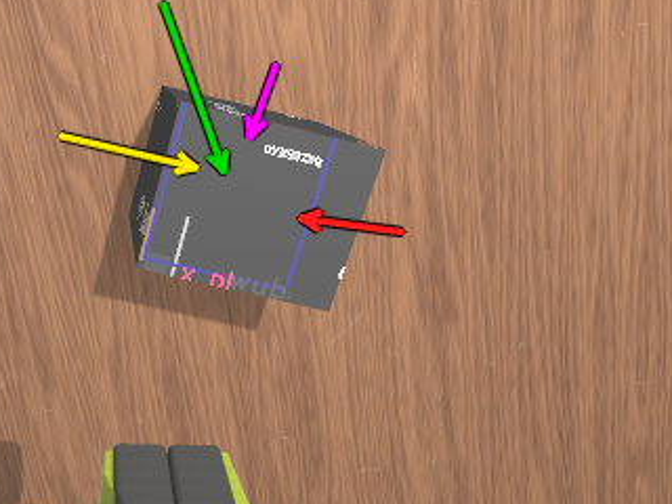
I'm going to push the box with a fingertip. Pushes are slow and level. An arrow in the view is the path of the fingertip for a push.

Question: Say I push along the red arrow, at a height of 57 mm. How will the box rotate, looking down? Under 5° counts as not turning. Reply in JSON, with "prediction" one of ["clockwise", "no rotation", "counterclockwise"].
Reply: {"prediction": "no rotation"}
